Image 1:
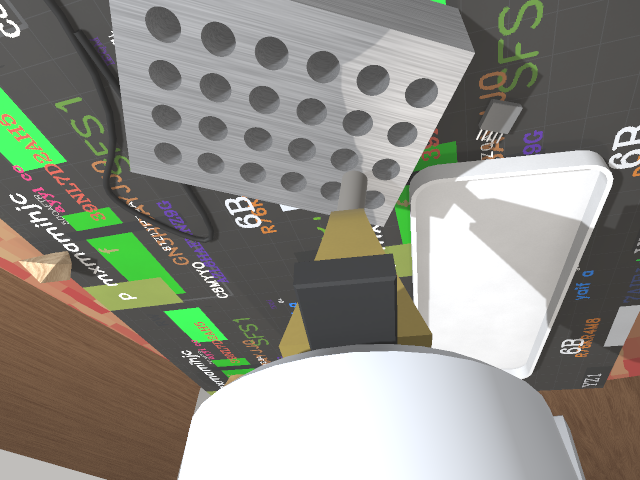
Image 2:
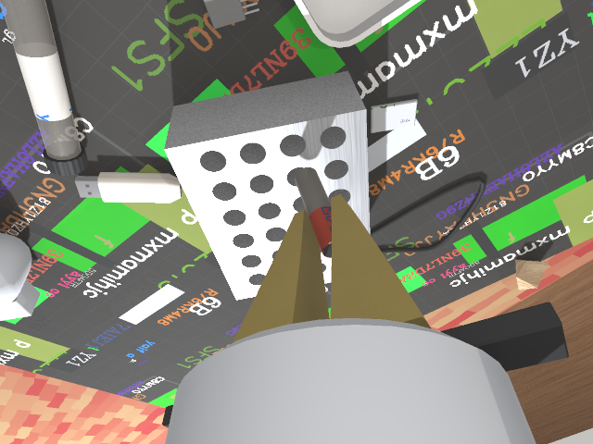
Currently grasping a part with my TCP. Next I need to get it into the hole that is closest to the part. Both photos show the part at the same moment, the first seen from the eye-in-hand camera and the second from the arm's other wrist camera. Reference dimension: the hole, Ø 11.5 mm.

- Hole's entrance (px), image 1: (344, 159)
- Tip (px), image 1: (354, 179)
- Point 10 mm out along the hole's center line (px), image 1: (343, 175)
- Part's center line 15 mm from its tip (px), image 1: (351, 207)
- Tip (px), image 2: (305, 176)
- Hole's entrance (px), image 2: (298, 177)
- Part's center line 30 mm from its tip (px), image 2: (325, 223)
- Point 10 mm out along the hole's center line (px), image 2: (301, 190)
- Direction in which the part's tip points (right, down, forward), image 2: [-0.24, -0.71, 0.66]
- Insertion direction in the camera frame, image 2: [-0.11, -0.70, 0.70]
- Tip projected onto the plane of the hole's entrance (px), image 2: (303, 166)
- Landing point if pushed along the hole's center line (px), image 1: (355, 168)

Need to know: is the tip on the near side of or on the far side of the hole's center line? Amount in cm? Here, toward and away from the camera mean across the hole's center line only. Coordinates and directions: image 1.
Far side, 0.44 cm

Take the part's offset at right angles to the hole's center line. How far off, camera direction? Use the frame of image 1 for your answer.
4.4 mm too far from the camera.

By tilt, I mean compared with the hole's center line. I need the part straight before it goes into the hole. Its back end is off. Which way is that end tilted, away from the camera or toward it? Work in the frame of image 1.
Away from the camera.

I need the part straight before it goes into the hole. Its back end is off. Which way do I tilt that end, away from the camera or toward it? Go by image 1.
Toward the camera.

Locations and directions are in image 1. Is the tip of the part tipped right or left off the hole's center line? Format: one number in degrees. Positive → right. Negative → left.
5
